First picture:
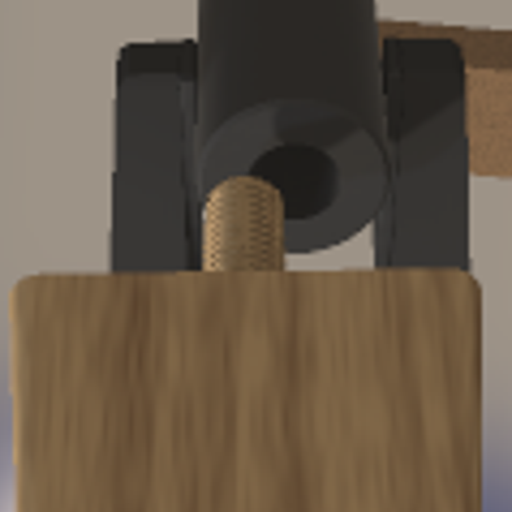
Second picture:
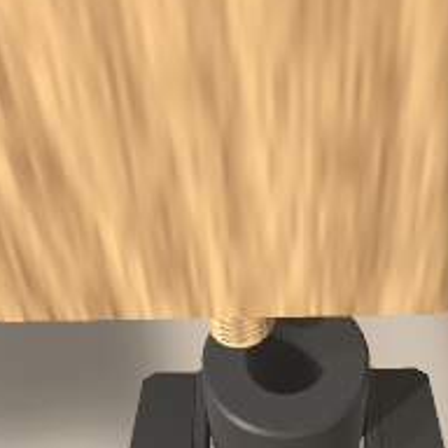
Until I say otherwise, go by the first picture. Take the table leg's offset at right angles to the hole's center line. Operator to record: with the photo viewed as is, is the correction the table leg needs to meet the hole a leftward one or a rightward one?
Rightward
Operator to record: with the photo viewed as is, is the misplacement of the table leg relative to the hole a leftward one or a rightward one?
Leftward
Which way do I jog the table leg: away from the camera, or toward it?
away
